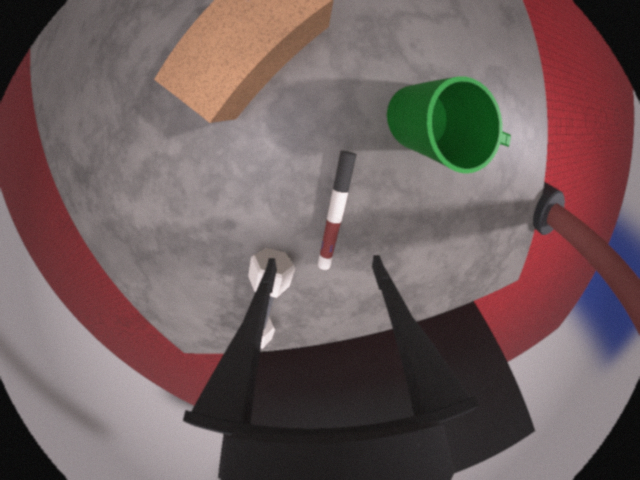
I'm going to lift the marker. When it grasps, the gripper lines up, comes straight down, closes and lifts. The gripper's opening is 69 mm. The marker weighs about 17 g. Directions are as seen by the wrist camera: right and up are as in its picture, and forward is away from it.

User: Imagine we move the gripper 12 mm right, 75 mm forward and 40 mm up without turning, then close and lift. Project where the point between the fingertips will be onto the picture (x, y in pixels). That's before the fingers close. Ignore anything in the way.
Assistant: [334, 216]

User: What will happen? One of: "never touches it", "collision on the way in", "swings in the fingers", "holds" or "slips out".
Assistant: slips out

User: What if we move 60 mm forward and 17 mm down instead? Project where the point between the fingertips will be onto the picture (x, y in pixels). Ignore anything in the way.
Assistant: [323, 273]

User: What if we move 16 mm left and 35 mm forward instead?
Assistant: [305, 258]

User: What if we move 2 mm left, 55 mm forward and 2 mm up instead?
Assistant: [321, 254]

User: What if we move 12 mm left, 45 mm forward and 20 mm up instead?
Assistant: [310, 235]

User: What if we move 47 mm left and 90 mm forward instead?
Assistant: [281, 254]

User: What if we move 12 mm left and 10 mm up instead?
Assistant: [307, 248]

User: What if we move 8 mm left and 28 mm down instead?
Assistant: [313, 301]

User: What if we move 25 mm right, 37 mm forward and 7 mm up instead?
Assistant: [352, 250]
